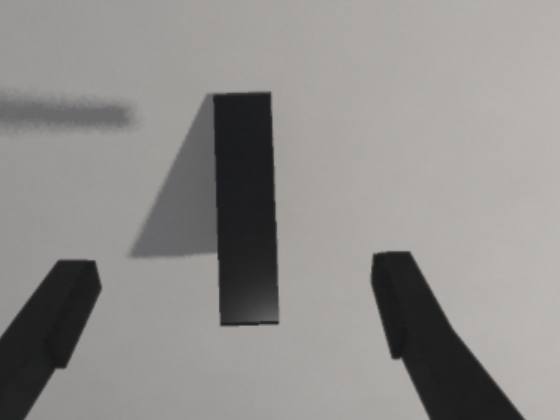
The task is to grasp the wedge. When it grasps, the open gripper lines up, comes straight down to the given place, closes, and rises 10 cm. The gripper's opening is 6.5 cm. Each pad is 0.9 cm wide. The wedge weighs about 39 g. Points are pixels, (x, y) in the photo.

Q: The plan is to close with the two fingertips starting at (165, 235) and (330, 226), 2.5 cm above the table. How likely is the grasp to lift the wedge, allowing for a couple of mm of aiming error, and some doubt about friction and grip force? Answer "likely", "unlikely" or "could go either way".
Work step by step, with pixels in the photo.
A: Way in: clear.
The fingers overlap it by 0.6 cm from their tips.
Width at the pads: 2.2 cm
Once gripped, the pads press on it head-on.
Weight: about 39 g
Center of mass: (248, 219), 0.2 cm horizontally from the middle of where it's gripped
The pads can hold that.
Answer: likely
